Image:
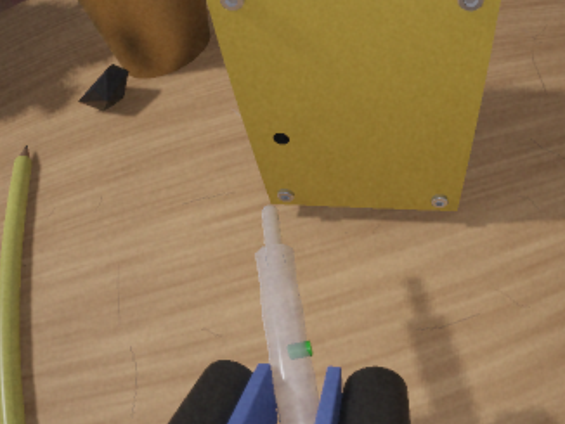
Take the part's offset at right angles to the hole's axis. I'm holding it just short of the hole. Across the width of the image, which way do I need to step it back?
To the left.
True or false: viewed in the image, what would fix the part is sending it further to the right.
False
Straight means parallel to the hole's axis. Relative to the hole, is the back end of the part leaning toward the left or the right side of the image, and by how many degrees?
Toward the right side, 15 degrees
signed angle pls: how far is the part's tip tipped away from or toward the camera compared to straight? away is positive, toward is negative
+6°
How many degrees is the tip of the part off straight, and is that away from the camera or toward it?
6°, away from the camera
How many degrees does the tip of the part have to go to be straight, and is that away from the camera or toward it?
6°, toward the camera
